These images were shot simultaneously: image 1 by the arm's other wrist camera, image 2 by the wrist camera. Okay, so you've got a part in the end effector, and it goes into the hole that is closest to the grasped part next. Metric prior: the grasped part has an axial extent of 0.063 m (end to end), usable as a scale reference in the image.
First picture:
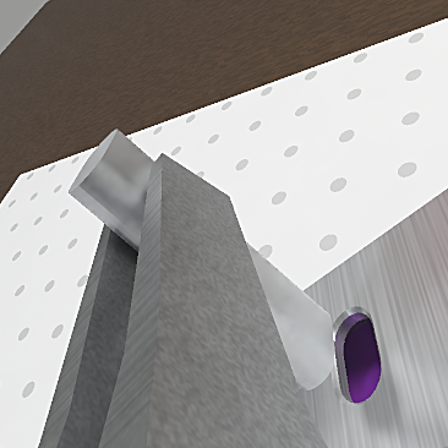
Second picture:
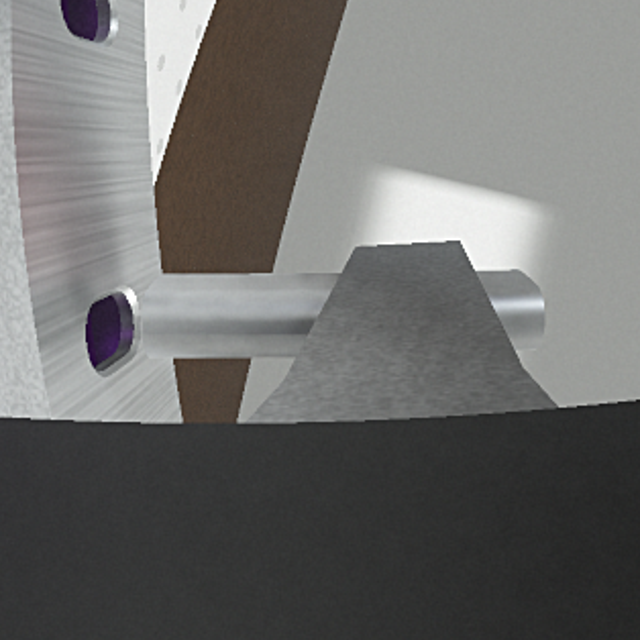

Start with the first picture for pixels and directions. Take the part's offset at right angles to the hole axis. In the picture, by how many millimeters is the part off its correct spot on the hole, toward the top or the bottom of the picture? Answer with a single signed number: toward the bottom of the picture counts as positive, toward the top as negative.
+3.4 mm

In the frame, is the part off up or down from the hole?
down

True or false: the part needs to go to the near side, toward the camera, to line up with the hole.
True

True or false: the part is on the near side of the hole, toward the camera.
False

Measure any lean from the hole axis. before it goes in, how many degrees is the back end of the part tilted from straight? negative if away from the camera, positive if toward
-4°

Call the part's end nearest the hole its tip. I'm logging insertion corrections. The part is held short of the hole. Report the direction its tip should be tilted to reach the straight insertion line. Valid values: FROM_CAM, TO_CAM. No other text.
FROM_CAM

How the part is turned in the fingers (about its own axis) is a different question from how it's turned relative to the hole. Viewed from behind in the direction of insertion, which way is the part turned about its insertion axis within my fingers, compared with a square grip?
Clockwise

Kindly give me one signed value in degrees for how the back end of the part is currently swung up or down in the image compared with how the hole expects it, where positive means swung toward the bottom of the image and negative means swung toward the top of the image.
-9°

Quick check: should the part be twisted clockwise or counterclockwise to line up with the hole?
clockwise

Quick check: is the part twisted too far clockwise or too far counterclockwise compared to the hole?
counterclockwise

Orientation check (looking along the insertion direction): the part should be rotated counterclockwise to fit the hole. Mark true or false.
False
